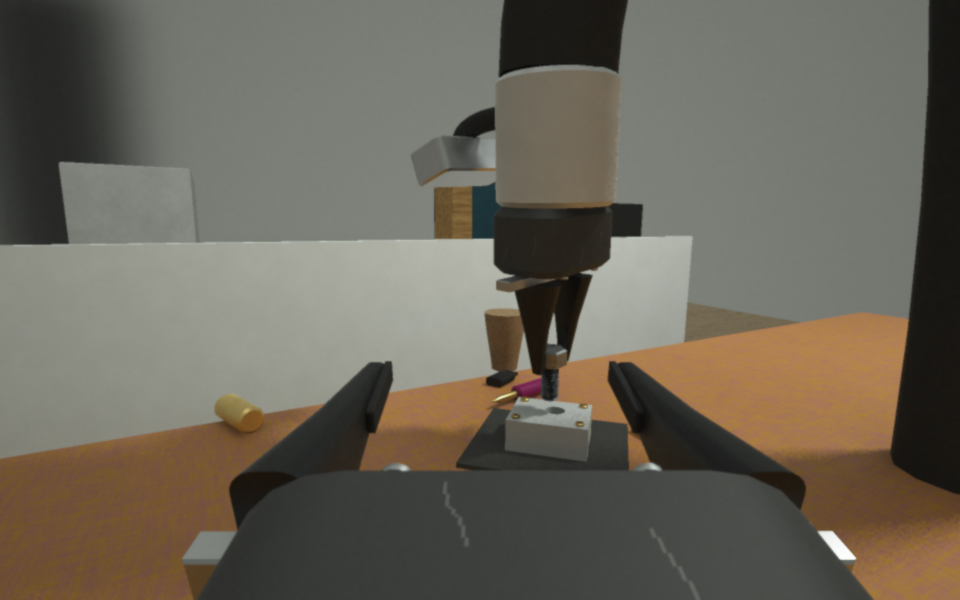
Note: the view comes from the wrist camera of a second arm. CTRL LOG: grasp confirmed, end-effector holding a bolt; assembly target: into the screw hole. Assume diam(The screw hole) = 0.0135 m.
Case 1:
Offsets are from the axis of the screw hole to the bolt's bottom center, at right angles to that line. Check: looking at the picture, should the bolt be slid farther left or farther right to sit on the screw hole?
Farther right
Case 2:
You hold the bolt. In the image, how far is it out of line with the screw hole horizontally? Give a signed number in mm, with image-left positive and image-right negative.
+4 mm
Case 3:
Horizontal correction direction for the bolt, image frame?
right
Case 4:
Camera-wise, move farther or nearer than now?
Farther
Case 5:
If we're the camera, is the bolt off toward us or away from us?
toward us
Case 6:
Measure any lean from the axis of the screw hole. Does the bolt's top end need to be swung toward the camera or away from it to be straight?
The top end needs to be swung away from the camera.
